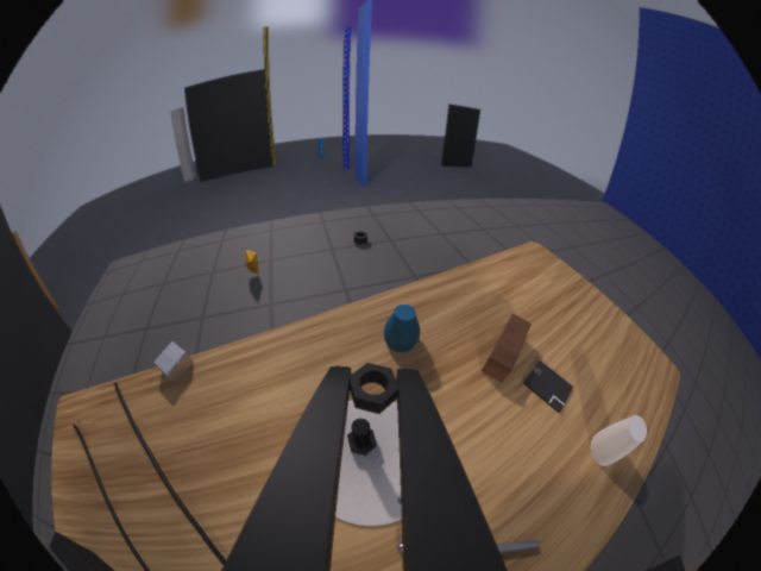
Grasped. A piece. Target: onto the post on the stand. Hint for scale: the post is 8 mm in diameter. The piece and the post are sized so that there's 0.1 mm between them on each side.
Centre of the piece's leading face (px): (372, 394)
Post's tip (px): (360, 426)
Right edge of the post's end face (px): (370, 426)
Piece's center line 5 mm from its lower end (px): (373, 385)
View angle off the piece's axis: 31°
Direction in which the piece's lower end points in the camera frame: [-0.08, 0.81, 0.58]
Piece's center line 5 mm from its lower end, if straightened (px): (372, 386)
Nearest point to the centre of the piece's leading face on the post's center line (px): (358, 394)
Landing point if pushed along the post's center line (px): (371, 425)
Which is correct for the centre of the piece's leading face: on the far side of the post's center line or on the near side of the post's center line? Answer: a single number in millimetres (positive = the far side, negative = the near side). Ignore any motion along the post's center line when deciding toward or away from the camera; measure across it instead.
0
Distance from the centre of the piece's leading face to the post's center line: 4 mm
